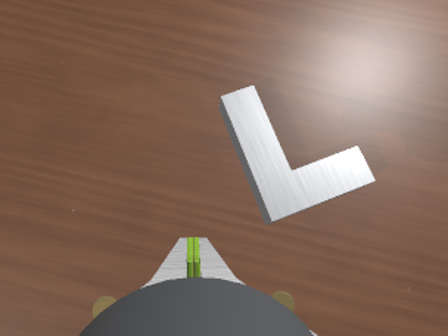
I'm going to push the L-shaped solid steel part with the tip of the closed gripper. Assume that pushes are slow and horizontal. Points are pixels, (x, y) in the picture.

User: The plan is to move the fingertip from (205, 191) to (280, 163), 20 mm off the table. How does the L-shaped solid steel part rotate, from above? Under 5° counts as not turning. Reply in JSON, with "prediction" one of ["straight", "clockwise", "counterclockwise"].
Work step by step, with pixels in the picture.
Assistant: In the picture, it goes mostly right.
The center of mass is at (283, 162).
The push's line passes through the center of mass.
Pushing right, through the center of mass, slides it with almost no turn.
Answer: {"prediction": "straight"}
